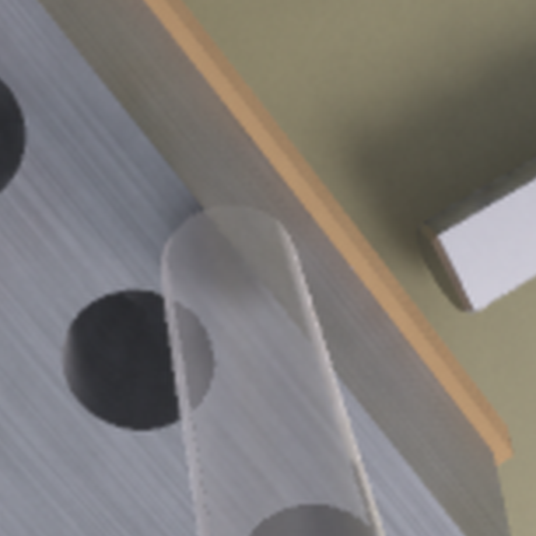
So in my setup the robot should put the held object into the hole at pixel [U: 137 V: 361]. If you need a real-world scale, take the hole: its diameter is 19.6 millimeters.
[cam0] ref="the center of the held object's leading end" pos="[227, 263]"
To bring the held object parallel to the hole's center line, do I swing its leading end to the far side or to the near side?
Far side
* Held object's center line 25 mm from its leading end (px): [251, 365]
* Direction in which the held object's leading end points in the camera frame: [-0.17, -0.53, 0.83]
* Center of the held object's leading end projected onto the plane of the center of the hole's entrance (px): [229, 253]
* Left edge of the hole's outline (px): [62, 346]
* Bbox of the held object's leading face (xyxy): [166, 207, 288, 317]

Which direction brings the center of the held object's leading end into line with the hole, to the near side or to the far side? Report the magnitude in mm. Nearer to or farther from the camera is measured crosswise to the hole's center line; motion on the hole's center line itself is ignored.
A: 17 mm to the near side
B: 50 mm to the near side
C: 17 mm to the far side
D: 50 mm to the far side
C

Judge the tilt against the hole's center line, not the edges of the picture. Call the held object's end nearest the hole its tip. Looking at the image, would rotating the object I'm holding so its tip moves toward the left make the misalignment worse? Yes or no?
Yes

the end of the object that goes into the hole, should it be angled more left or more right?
right
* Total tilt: 11 degrees
